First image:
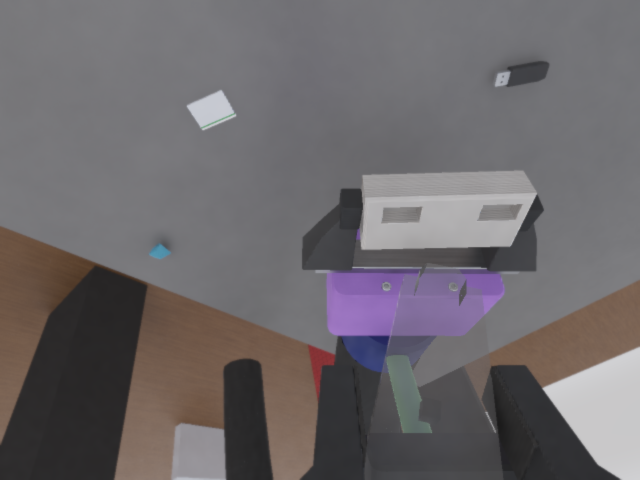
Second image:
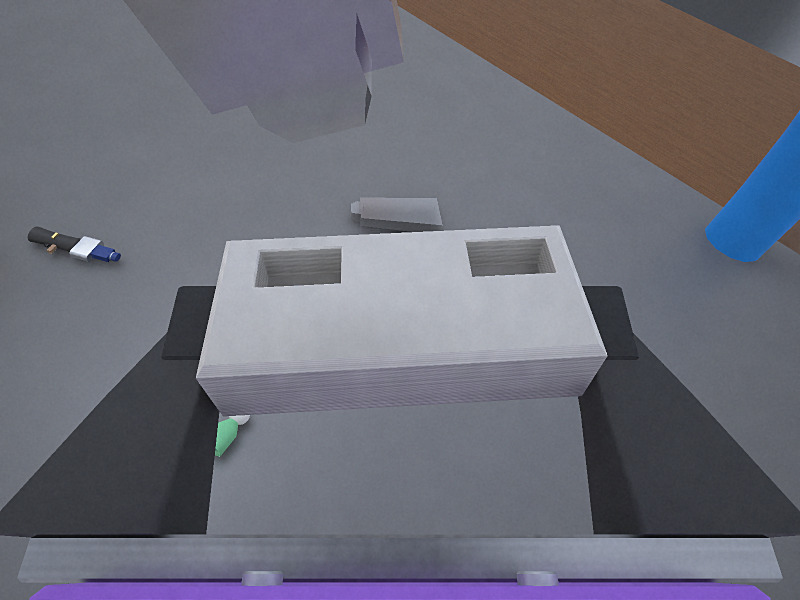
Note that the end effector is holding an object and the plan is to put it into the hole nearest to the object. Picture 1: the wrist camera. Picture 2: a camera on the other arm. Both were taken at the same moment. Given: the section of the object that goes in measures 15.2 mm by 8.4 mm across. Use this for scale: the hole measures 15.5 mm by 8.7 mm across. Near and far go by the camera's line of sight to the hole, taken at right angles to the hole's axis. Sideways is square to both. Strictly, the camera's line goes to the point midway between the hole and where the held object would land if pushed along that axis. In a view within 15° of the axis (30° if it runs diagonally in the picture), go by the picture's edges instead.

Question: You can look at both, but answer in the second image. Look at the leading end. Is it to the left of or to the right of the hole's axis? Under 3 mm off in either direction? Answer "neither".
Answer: right
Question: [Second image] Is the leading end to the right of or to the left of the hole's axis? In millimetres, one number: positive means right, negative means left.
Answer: 9
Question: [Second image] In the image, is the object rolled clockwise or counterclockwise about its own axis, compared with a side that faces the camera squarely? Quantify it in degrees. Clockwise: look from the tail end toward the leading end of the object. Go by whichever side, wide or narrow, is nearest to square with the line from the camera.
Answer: 18° clockwise
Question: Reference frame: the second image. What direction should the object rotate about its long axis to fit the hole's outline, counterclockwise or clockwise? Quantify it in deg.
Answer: 2° counterclockwise
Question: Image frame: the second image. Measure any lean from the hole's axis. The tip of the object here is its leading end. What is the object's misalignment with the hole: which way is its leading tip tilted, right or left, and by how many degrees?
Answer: Right, 15 degrees
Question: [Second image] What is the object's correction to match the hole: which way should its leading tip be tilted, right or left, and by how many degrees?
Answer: Left, 15 degrees
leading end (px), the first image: [440, 270]
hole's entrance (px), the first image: [401, 215]
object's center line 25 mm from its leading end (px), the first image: [436, 334]
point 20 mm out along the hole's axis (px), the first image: [409, 252]
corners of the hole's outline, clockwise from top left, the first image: [383, 208], [422, 207], [419, 223], [381, 223]
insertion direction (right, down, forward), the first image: [0.00, -0.73, 0.68]
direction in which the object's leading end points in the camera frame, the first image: [0.25, -0.75, 0.62]
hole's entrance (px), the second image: [299, 266]
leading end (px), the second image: [329, 121]
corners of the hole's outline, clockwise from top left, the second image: [259, 250], [341, 247], [340, 282], [253, 286]
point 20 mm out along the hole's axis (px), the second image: [276, 178]
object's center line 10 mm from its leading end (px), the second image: [298, 52]
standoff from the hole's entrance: 29 mm
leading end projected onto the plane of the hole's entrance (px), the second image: [348, 261]
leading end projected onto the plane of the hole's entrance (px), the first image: [424, 214]
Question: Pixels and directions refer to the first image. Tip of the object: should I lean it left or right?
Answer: Left.
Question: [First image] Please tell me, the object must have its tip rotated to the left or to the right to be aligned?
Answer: To the left.
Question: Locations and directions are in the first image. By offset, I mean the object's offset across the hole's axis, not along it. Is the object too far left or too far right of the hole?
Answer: right
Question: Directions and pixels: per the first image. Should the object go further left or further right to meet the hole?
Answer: left
